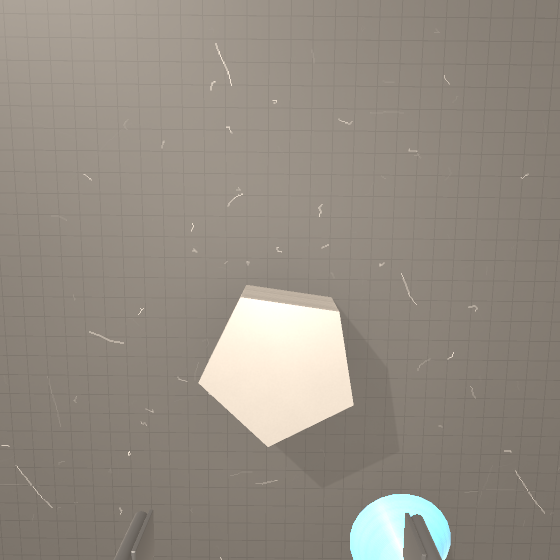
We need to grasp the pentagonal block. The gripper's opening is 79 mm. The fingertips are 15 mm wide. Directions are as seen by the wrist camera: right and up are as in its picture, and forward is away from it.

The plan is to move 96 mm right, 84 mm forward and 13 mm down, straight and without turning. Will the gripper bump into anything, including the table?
Yes

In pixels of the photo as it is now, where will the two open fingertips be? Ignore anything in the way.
[396, 470] and [559, 472]

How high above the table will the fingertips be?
-15 mm

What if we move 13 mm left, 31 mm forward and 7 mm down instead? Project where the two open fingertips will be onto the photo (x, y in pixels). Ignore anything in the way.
[139, 509] and [348, 512]

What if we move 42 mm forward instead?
[180, 480] and [377, 482]
